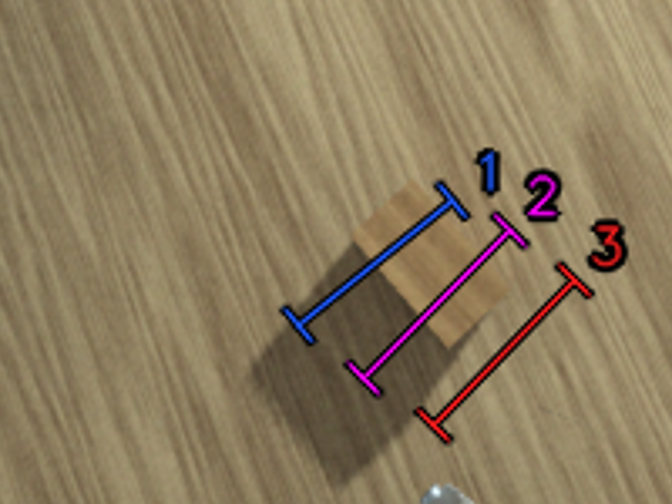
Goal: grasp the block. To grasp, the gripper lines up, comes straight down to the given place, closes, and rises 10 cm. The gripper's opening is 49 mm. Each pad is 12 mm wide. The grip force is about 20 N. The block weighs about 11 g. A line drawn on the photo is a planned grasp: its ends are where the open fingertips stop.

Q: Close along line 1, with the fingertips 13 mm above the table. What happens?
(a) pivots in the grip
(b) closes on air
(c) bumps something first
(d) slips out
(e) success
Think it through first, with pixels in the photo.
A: Open fingertips: (298, 325) and (452, 200)
Way in: clear.
The fingers overlap it by 13 mm from their tips.
Width at the pads: 21 mm
Once gripped, the pads press on it about 5° from head-on.
Weight: about 11 g
Center of mass: (429, 263), 8 mm horizontally from the middle of where it's gripped
The pads can hold that.
Answer: e
